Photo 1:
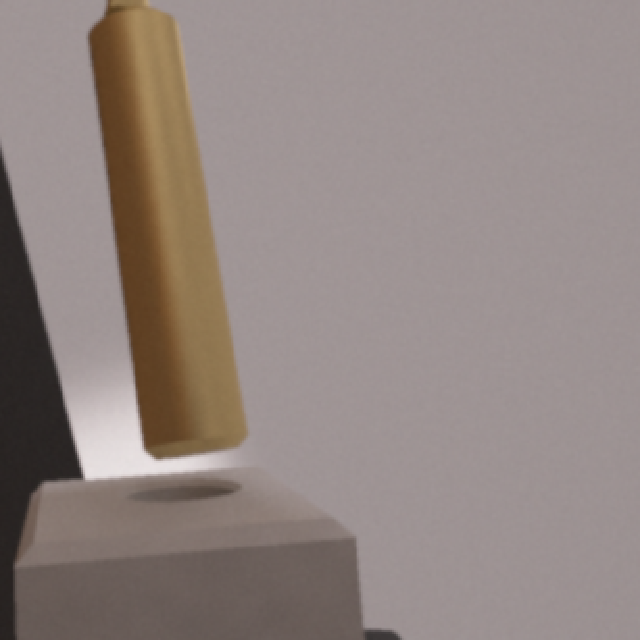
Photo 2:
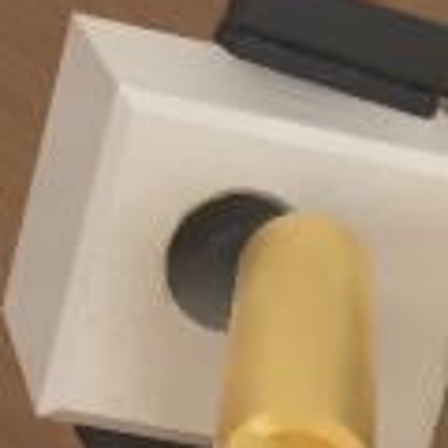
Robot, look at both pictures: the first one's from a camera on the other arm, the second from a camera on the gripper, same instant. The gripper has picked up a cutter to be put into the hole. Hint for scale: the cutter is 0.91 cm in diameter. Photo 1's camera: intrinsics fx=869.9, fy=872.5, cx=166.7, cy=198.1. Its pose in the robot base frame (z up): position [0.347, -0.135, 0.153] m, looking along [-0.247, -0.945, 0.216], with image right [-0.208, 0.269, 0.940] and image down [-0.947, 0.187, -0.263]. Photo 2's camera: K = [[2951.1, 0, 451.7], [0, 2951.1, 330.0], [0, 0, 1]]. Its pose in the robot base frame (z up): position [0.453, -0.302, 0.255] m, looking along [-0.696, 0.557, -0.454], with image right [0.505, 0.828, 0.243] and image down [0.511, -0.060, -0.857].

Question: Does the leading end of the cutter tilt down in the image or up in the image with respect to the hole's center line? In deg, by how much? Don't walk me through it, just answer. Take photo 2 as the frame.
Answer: up, 1°
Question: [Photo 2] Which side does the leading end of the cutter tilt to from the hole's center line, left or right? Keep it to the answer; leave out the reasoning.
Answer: right
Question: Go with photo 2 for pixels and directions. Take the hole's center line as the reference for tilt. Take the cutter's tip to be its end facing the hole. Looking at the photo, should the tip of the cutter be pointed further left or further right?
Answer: It should be pointed further left.
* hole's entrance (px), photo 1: [179, 489]
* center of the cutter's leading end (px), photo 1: [197, 453]
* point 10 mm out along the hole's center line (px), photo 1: [173, 373]
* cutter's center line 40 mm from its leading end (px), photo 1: [134, 39]
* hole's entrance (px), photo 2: [238, 266]
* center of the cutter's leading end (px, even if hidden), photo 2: [304, 273]
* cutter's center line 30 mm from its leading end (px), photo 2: [296, 422]
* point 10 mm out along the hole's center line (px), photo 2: [263, 306]
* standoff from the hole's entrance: 3.4 mm
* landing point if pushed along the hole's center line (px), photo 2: [295, 259]
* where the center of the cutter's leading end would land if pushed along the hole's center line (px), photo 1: [200, 495]
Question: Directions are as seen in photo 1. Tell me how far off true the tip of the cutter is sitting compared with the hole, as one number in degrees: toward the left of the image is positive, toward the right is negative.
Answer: -5°
